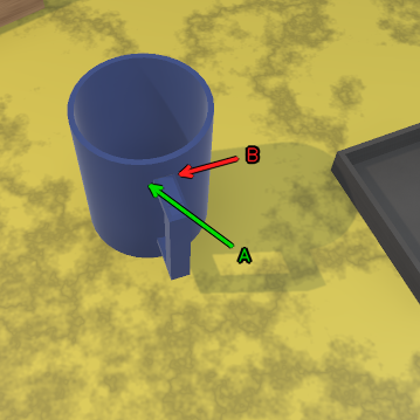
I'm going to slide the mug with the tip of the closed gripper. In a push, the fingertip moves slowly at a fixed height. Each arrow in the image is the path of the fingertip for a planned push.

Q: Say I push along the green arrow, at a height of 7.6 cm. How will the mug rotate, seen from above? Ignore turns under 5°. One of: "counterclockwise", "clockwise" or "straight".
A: clockwise
